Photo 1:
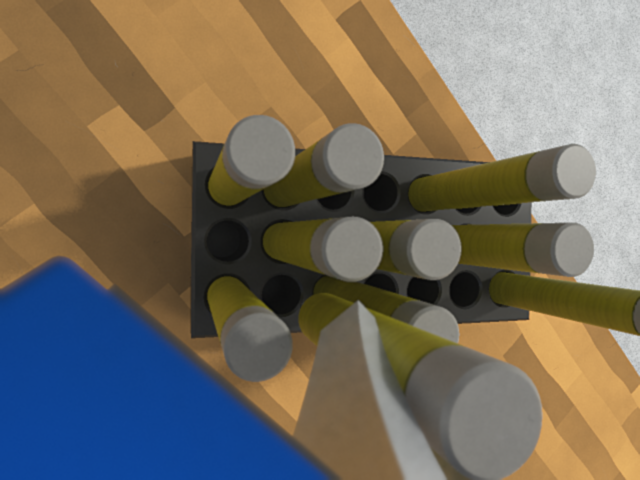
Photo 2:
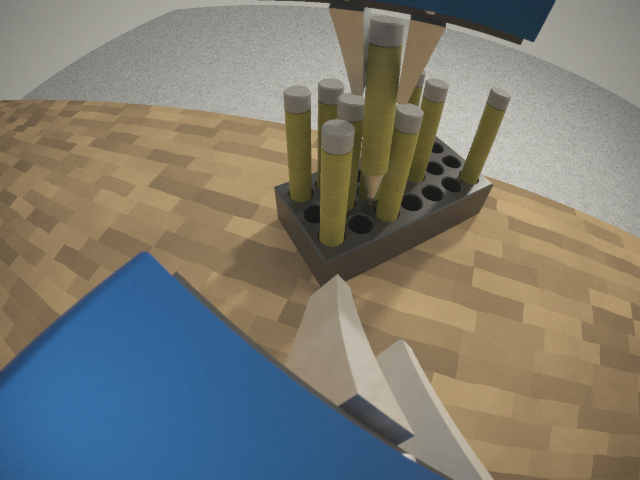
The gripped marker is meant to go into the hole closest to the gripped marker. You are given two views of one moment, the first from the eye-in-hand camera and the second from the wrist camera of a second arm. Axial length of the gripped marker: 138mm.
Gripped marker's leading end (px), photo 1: [301, 304]
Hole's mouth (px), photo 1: [282, 294]
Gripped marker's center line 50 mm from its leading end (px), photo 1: [333, 324]
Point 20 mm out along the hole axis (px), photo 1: [290, 301]
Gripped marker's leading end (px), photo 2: [369, 204]
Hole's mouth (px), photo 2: [360, 223]
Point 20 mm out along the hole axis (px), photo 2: [363, 206]
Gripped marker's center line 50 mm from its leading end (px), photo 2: [375, 151]
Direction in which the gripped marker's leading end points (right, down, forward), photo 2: [0.03, 0.62, 0.78]
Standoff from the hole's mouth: 21 mm
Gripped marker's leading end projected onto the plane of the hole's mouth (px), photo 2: [366, 222]
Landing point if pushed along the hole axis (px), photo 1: [291, 298]
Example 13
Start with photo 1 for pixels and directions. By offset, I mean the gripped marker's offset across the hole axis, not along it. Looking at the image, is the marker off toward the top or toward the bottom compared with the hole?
It's off toward the bottom of the image.
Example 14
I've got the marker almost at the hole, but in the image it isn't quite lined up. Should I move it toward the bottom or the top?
top
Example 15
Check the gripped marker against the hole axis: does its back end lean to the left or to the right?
Left
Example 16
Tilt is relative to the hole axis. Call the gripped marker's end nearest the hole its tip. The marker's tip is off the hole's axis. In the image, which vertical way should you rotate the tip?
Up
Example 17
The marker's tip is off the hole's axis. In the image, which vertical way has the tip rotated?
Down
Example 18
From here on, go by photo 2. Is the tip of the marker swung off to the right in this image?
Yes.
